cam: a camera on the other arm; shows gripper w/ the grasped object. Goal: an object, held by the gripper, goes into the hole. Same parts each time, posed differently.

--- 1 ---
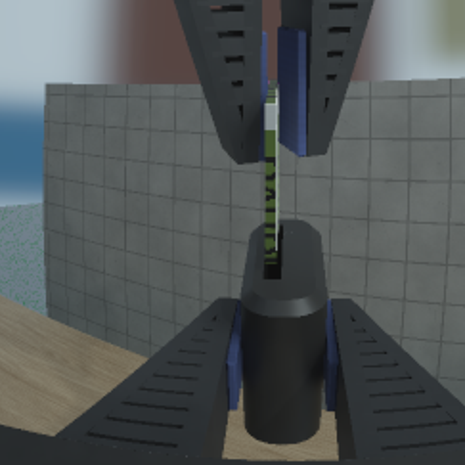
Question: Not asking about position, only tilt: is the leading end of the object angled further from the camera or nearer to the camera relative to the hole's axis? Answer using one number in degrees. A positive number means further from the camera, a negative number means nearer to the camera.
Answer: 0.4

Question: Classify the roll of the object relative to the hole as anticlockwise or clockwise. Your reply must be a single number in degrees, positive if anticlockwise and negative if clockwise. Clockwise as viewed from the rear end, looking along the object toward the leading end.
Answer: 0.0

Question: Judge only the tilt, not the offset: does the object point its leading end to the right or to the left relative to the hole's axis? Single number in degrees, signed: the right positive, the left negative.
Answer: -0.1

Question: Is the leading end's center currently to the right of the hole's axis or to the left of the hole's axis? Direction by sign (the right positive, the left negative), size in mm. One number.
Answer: -0.3

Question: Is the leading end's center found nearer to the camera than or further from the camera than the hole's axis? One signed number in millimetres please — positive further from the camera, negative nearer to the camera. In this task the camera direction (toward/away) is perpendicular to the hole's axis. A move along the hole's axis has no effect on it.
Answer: 0.0

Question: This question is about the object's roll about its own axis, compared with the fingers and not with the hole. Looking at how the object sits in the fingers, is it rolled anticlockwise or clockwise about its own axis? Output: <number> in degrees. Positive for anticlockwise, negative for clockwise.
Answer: -21.1

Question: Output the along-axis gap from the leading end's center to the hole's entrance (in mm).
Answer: 3.0 mm

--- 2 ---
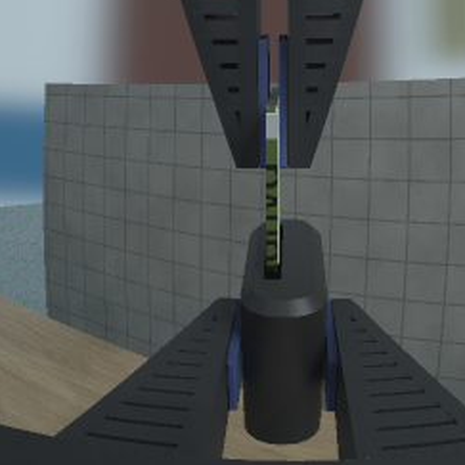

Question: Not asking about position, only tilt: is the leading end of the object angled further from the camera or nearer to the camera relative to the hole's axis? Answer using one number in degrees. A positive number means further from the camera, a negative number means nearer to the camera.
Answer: 0.0

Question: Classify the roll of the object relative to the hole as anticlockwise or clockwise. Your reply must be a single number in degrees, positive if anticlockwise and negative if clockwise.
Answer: 0.0

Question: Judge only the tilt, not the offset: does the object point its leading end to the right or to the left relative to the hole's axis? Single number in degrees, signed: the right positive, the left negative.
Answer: 0.0

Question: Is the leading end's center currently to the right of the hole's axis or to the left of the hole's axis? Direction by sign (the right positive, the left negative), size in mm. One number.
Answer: 0.0

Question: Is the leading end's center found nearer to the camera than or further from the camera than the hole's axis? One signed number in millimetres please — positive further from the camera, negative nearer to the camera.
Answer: 0.0

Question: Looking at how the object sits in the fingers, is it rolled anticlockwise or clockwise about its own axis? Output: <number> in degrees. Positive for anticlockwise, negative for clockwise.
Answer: 0.0

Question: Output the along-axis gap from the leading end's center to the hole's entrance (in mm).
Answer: 1.4 mm

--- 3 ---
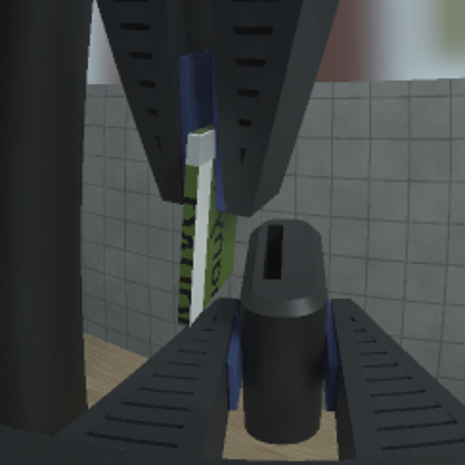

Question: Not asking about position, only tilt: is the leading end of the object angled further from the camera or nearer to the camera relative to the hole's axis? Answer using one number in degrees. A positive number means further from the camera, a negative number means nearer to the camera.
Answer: -5.2

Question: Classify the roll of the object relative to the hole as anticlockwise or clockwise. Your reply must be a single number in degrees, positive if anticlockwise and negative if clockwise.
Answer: -11.2

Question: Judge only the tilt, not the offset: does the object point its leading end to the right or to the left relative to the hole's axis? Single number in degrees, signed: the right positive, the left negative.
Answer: -5.3

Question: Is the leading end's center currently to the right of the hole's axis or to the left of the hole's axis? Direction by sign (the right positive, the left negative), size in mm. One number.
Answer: -13.0

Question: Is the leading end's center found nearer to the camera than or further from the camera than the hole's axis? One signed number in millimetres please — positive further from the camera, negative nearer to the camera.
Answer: -21.1

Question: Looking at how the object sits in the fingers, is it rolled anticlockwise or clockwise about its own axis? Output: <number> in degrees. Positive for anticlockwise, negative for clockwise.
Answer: 10.7

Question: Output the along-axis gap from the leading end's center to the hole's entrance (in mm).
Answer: 1.5 mm

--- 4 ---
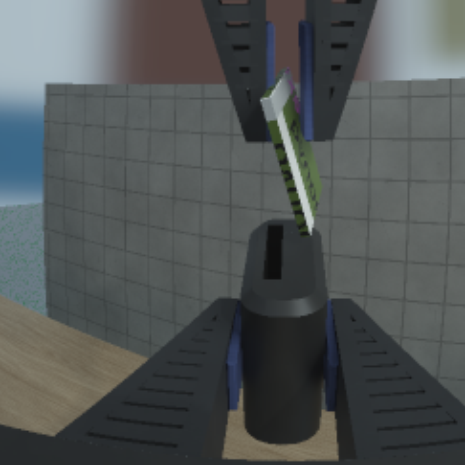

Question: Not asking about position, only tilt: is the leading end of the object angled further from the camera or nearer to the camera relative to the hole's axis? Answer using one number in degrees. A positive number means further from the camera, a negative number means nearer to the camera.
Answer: 3.2

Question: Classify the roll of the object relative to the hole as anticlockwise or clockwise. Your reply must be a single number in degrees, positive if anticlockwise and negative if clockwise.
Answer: -9.6

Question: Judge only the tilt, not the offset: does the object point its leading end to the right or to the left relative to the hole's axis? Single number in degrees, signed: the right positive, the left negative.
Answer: 15.0

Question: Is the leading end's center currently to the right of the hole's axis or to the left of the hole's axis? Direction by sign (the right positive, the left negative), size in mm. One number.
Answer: 8.5

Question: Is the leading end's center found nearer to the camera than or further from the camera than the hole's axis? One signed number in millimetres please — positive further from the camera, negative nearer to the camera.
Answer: 12.0

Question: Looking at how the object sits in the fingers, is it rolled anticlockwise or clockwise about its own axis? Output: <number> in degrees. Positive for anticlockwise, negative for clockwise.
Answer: -14.3

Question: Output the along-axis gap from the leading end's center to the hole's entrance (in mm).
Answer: 4.1 mm

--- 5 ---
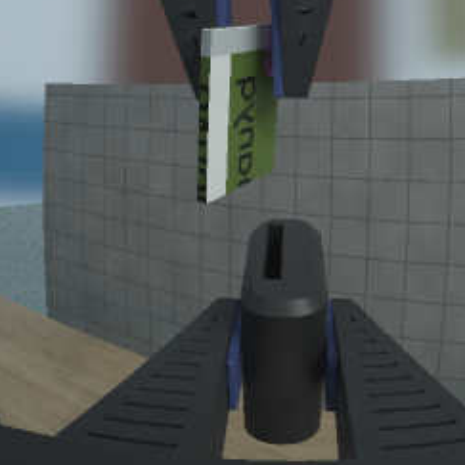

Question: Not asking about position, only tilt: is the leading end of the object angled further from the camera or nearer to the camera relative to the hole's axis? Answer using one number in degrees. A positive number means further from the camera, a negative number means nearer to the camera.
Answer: 0.3

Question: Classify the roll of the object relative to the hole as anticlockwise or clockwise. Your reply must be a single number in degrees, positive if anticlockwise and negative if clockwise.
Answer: -28.9

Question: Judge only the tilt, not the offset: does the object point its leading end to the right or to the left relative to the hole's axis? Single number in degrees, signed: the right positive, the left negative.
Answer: -3.2

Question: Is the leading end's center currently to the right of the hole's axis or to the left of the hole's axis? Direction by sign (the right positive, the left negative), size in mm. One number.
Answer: -7.2

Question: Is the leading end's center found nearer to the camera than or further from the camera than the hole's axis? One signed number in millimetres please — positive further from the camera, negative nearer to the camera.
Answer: -3.0

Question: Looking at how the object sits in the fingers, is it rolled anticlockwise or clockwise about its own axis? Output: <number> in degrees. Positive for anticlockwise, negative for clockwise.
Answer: -28.9

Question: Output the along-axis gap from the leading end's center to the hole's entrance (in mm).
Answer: 16.3 mm
